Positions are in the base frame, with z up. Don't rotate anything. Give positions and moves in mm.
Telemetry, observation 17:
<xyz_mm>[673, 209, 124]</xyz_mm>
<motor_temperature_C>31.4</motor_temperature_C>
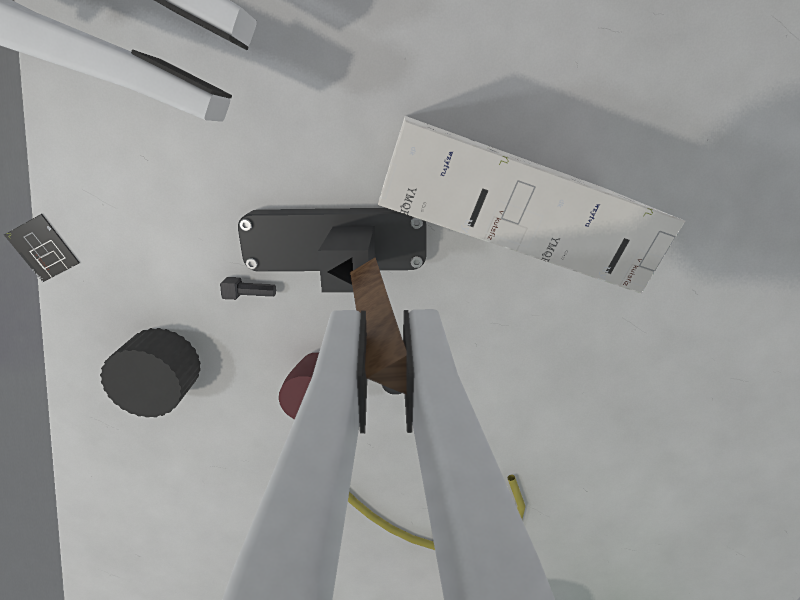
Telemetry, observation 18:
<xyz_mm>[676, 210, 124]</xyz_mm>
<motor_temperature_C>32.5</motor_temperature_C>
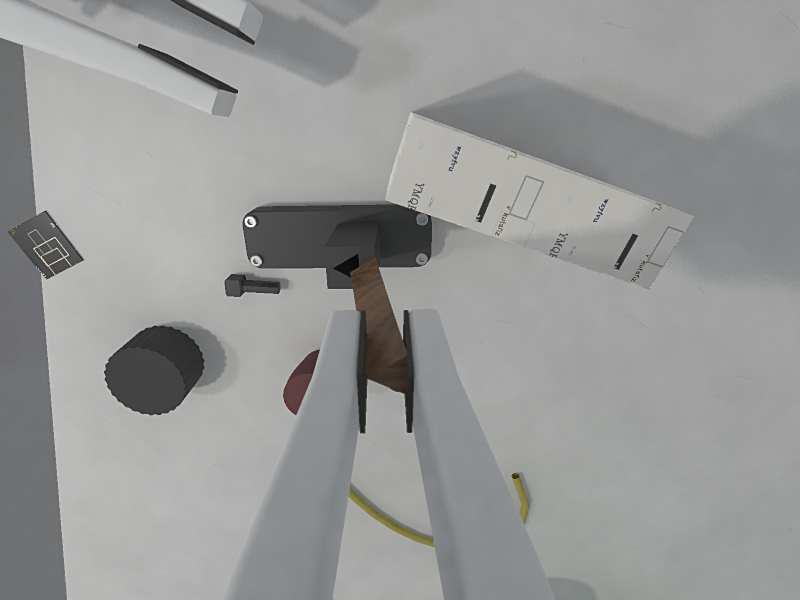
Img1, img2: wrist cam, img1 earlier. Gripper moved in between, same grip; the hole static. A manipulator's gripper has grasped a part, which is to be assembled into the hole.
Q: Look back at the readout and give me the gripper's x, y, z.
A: [676, 210, 124]
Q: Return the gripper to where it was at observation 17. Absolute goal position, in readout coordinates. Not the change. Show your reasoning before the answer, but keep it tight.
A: Now at [676, 210, 124]
Move by [-3, -1, 0]
x: 676 - 3 = 673
y: 210 - 1 = 209
z: 124 + 0 = 124
Answer: [673, 209, 124]
